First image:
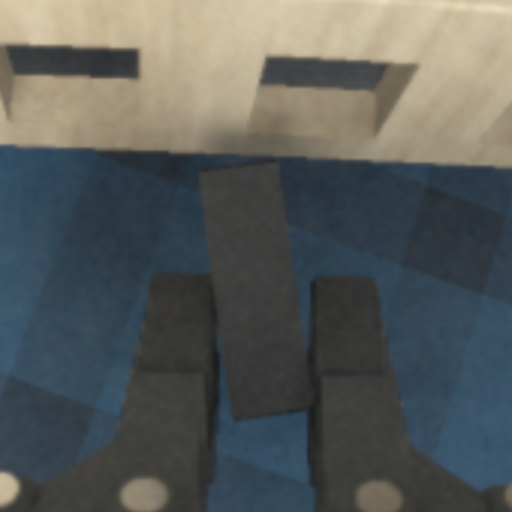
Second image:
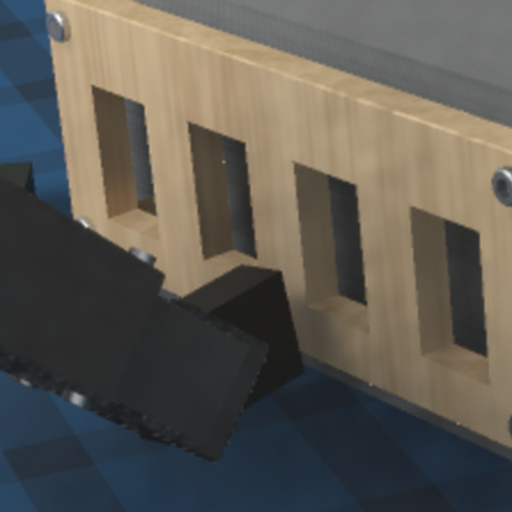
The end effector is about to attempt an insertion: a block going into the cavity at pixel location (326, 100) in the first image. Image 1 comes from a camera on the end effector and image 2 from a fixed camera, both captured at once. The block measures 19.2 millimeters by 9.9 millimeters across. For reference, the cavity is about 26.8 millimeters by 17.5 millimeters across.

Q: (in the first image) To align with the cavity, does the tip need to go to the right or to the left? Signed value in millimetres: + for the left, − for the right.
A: -10.9

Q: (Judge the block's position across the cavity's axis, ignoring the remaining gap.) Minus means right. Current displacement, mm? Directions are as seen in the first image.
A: 10.9 mm

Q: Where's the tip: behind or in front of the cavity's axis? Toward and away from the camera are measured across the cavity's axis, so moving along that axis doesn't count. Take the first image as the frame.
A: Behind

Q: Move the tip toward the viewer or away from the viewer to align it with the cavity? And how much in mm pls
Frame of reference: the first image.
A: Toward, 12.4 mm

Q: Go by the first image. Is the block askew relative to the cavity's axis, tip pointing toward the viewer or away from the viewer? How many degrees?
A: Toward, 5 deg

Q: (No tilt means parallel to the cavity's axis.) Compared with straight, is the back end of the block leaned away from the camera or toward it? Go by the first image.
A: Away from the camera

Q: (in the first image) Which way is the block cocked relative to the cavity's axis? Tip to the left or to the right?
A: Left

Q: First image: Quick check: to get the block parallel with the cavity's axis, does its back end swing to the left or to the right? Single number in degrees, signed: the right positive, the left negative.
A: -9

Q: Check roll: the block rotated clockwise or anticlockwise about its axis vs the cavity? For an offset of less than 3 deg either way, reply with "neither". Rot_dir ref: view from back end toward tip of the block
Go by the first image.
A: Anticlockwise
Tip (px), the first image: [238, 179]
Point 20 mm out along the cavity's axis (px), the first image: [326, 261]
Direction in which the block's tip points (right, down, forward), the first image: [-0.15, -0.97, 0.17]
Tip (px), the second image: [274, 317]
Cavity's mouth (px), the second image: [331, 247]
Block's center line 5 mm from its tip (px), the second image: [254, 329]
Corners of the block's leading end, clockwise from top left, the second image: [245, 265], [281, 271], [304, 369], [267, 362]
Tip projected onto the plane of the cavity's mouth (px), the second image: [304, 306]
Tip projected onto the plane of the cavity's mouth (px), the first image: [239, 132]

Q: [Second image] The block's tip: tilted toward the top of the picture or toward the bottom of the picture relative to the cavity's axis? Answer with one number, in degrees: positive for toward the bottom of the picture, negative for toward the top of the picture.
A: -7

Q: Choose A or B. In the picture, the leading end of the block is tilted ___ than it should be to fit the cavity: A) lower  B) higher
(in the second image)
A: B
